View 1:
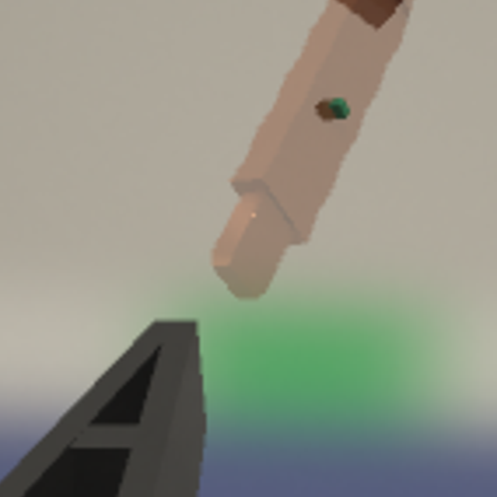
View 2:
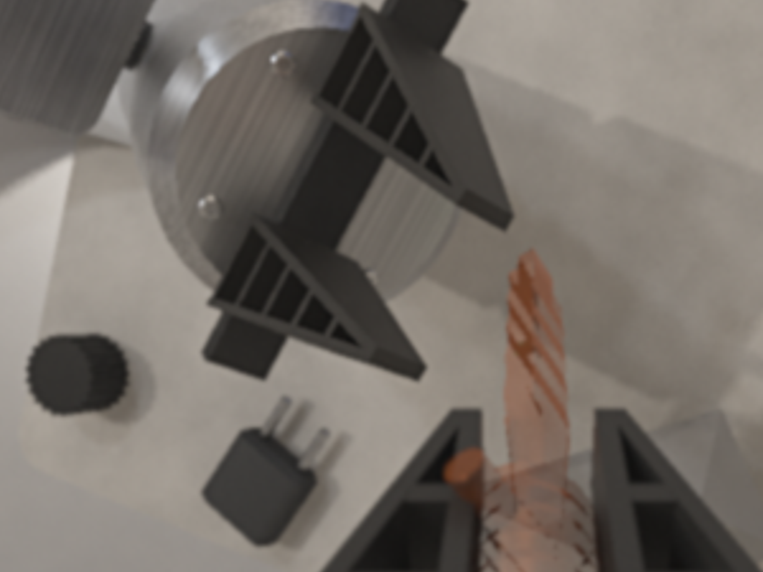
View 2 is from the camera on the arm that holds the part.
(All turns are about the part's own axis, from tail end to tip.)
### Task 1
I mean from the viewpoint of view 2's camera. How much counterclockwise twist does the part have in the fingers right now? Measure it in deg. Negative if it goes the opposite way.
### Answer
30
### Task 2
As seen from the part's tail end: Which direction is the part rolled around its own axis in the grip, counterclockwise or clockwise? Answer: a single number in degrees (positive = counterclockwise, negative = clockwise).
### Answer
30
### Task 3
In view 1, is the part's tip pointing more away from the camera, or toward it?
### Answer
Toward
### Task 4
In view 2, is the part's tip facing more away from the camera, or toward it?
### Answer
Away
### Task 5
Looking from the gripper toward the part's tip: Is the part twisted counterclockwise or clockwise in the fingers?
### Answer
Counterclockwise
